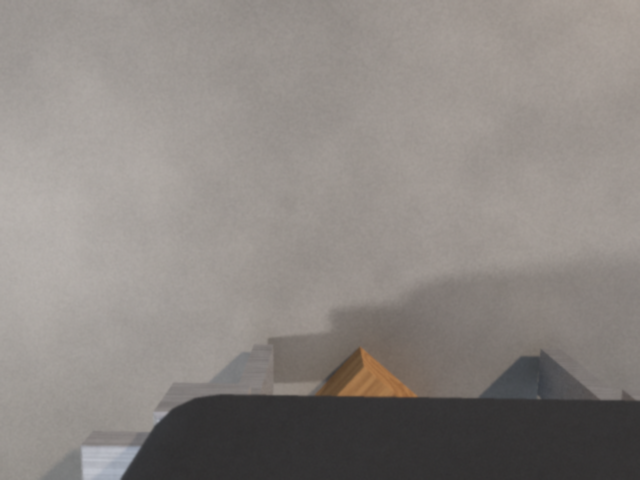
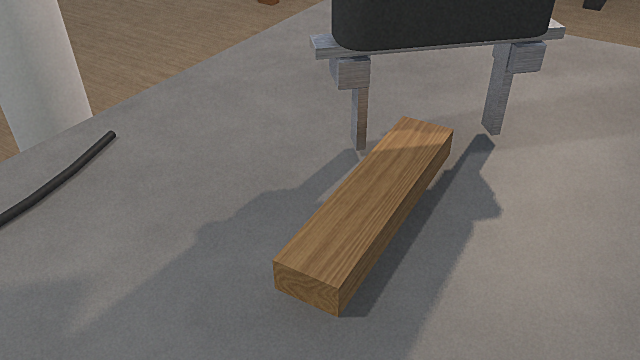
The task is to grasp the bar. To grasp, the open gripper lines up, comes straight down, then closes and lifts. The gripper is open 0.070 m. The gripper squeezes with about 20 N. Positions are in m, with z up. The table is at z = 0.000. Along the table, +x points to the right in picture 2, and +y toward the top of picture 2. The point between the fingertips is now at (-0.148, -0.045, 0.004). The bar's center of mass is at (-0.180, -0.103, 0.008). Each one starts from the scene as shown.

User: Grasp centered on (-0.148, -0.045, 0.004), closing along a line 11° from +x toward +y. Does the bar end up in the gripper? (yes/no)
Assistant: no

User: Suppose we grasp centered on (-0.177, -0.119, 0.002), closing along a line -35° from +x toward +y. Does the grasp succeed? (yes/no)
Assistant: yes

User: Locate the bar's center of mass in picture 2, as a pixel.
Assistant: (376, 197)

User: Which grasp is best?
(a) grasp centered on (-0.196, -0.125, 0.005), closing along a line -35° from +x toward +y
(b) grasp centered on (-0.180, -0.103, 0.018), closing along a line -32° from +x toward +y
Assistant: (a)

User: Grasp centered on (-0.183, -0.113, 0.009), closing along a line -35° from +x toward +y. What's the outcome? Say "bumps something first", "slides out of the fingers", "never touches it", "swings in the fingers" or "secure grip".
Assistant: secure grip

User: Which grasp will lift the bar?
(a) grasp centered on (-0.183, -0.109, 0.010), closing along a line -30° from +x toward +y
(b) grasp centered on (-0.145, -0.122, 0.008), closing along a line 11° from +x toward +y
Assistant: (a)

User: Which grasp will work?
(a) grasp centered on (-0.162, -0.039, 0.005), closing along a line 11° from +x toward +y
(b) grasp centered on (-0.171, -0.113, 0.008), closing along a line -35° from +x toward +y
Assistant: (b)

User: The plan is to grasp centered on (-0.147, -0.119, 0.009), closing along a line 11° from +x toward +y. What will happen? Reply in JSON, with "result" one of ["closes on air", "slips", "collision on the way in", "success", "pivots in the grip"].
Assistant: {"result": "collision on the way in"}

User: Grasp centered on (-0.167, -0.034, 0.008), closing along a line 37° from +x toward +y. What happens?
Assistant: The fingers miss it, and close on air.

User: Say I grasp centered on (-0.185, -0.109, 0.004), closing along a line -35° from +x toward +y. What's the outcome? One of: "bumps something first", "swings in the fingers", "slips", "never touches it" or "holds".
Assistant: holds

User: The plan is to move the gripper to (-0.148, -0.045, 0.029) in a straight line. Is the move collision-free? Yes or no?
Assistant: Yes

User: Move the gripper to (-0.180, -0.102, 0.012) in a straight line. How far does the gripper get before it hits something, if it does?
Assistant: All the way
